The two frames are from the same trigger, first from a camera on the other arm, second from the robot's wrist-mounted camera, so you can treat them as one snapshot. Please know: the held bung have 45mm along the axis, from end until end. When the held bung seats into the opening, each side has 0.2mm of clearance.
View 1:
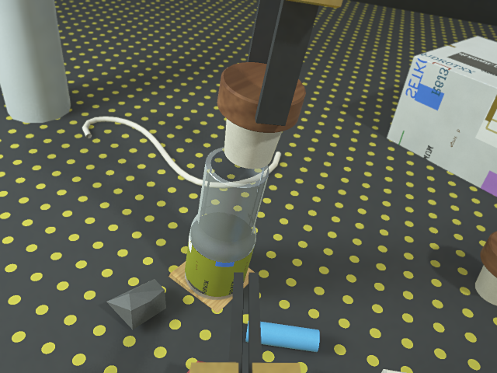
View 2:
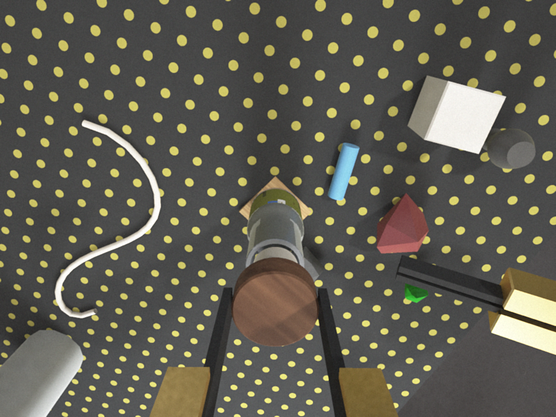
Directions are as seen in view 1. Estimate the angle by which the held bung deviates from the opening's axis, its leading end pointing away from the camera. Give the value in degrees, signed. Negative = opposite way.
0

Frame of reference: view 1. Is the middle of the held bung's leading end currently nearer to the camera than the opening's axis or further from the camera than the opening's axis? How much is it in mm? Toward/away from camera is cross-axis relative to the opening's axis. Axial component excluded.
0.7 mm further
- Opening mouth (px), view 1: (237, 165)
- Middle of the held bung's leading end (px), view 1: (248, 153)
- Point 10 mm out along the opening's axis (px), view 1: (240, 151)
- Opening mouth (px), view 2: (275, 266)
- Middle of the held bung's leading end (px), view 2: (275, 267)
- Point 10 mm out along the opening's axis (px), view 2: (274, 274)
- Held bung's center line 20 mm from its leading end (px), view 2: (275, 285)
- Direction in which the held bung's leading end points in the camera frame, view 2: [0.00, -0.33, 0.94]
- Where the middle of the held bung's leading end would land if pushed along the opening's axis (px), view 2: (275, 260)
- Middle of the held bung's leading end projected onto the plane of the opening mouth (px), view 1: (245, 166)
